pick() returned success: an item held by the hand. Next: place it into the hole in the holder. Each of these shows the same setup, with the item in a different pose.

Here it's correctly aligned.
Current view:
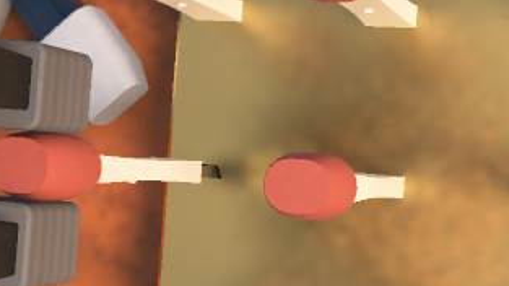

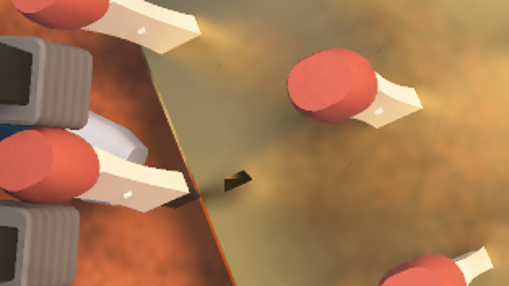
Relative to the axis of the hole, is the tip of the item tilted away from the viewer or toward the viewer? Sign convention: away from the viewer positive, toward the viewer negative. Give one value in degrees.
+3

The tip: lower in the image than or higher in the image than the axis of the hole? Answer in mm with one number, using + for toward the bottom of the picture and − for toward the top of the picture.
+3.4
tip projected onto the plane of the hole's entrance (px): [192, 198]

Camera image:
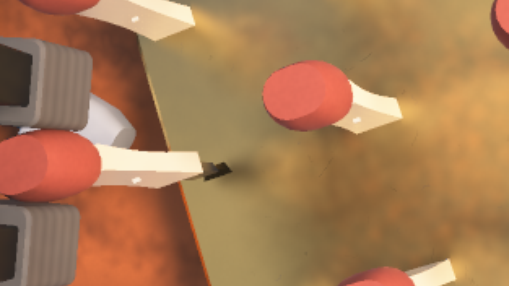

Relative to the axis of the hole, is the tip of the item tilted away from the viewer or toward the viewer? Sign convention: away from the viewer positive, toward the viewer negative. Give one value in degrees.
0

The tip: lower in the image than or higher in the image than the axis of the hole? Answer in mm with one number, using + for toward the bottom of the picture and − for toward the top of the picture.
0.0
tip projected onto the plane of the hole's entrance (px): [215, 171]

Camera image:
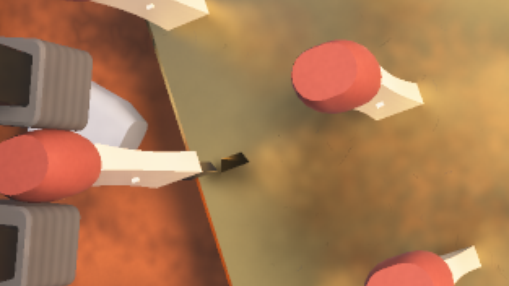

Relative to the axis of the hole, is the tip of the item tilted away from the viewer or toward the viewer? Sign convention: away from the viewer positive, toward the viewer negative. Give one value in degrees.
0

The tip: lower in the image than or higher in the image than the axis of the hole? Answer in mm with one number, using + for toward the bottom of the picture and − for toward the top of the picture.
+2.0
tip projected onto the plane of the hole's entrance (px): [209, 170]

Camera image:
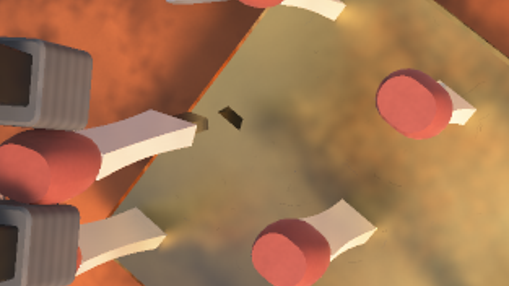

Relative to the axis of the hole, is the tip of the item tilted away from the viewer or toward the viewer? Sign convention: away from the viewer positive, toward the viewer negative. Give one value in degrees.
+1

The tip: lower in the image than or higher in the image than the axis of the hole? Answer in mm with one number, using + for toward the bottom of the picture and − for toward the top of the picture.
+0.1
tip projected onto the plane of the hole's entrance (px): [231, 117]

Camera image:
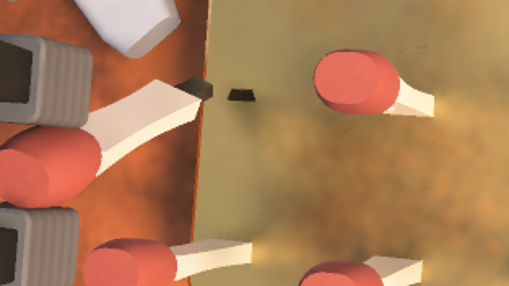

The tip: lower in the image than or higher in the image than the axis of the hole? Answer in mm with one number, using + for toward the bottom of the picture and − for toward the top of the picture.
-0.2
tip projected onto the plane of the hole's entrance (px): [221, 88]

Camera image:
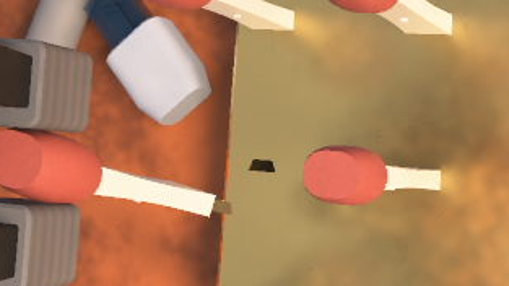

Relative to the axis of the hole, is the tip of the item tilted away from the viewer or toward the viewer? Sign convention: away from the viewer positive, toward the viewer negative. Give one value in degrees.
+1

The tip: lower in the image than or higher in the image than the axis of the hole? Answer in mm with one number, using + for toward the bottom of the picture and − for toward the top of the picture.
+8.3
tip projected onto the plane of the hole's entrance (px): [269, 204]

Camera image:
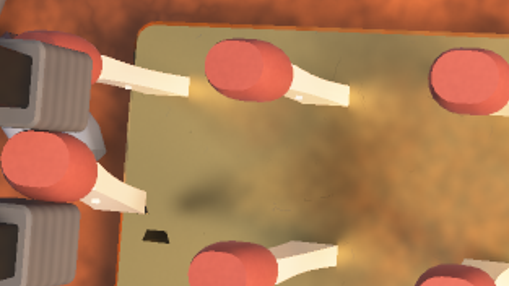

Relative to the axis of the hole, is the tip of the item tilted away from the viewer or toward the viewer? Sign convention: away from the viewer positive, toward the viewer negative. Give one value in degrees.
+14

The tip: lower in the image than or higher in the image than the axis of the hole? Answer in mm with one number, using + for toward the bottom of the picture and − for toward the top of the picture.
-6.0
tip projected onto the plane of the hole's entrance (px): [159, 207]
